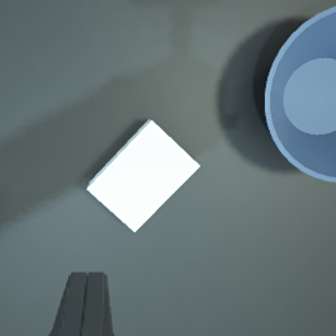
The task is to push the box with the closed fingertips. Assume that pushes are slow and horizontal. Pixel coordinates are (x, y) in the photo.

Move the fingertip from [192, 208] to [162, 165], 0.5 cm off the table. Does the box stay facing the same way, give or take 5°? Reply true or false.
false
